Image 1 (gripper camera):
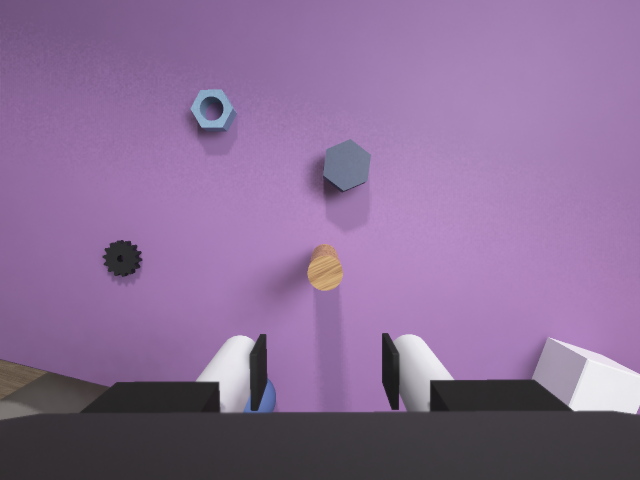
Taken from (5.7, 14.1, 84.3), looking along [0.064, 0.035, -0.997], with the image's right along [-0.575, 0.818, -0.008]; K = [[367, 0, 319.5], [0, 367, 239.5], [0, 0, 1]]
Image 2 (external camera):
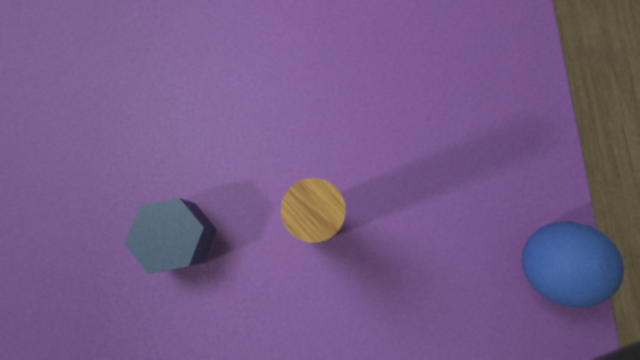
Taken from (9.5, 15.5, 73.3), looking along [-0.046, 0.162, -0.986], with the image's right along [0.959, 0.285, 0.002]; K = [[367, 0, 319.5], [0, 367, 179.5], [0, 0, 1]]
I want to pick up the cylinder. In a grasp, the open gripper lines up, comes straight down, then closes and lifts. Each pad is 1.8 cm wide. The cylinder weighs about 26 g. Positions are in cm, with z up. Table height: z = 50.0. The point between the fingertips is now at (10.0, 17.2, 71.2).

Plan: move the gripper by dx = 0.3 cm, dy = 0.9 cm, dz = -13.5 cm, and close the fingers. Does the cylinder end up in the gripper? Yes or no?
No

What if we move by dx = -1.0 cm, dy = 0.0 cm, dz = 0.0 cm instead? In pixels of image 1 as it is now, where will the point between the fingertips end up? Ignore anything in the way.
(339, 336)

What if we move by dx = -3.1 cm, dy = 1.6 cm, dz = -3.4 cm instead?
(392, 293)

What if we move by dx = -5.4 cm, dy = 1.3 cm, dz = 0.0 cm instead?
(439, 258)

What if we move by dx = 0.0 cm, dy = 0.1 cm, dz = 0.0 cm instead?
(326, 358)

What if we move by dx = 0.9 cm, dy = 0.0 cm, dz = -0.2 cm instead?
(310, 375)

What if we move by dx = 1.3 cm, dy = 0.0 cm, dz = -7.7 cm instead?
(310, 323)

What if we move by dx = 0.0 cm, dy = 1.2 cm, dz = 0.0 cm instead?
(351, 376)
